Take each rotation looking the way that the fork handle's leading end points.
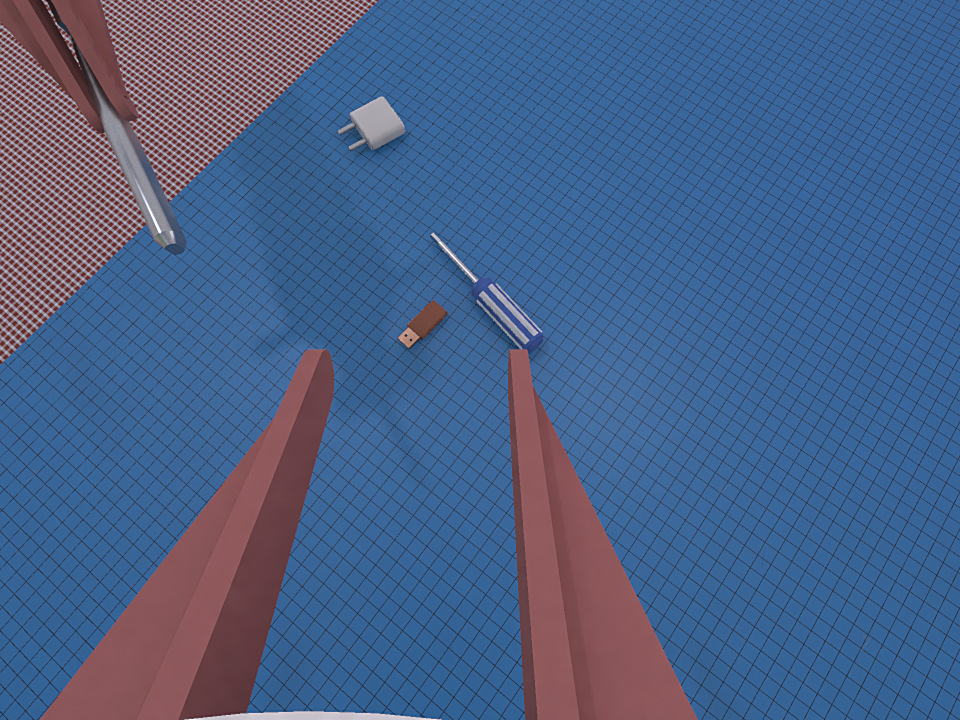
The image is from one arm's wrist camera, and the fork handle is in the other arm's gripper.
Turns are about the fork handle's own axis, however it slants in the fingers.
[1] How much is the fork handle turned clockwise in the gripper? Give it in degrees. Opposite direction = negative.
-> 5
